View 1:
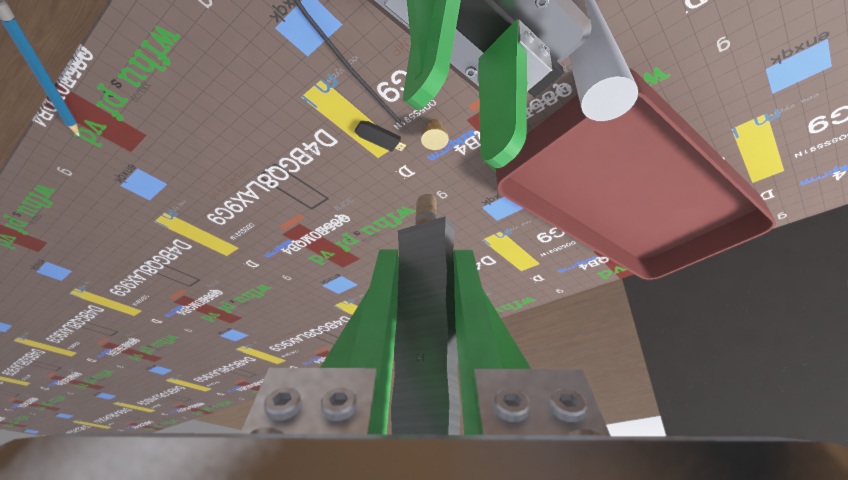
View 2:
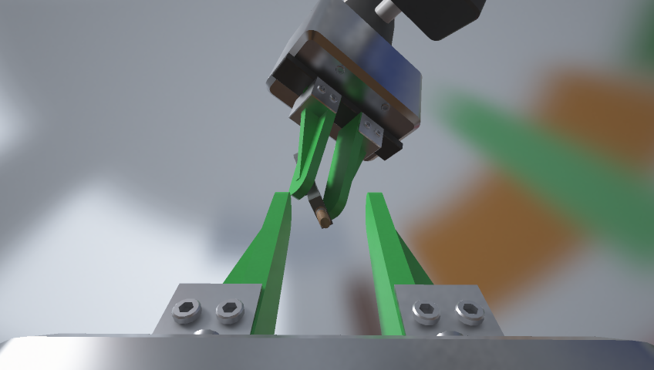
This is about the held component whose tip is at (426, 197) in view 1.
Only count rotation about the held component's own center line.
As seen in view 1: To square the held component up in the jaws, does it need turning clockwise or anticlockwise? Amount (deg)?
30° clockwise
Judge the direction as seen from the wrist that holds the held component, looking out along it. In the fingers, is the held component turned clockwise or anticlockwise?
anticlockwise
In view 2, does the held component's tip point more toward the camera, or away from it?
toward
